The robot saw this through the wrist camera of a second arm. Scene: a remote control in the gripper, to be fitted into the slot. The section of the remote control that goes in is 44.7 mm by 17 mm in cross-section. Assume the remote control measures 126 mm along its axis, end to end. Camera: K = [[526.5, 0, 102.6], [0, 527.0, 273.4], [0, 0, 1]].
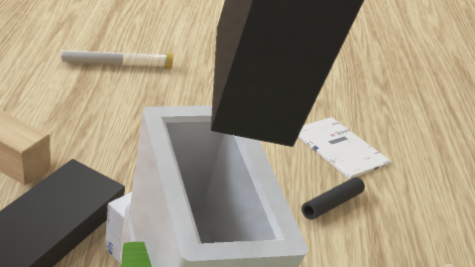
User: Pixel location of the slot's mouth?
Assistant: (216, 172)
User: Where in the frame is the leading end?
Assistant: (249, 82)
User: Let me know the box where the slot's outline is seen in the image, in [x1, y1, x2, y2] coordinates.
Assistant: [165, 117, 278, 240]
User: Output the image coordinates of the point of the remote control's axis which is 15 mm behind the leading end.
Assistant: (273, 16)
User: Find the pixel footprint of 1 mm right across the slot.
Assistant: 3.8
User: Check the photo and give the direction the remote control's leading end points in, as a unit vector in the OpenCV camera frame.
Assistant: [-0.11, 0.62, 0.78]
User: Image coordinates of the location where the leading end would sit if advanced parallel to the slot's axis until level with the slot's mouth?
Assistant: (223, 167)
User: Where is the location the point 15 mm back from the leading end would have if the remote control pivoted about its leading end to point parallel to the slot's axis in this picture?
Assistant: (270, 17)
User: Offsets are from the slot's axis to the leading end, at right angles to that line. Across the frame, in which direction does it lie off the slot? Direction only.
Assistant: right
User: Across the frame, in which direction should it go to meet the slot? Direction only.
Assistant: left
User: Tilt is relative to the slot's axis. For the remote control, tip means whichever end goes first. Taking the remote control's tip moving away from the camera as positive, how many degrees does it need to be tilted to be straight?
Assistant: 2.0°
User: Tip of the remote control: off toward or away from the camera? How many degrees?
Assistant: Toward, 2.0°
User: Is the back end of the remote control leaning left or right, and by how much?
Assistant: Right, 2.6°
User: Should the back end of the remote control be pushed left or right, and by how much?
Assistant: Left, 2.6°
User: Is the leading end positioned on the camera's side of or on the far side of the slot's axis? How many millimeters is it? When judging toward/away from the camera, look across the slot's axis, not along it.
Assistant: far side, 2.8 mm
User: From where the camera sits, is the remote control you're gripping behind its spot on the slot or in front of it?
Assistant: Behind
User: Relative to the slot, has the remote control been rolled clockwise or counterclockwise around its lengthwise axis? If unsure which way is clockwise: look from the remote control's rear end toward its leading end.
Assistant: clockwise
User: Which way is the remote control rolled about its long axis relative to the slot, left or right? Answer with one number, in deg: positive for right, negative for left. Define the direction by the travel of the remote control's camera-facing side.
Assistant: -16.2
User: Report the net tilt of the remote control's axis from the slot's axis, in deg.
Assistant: 3.3°
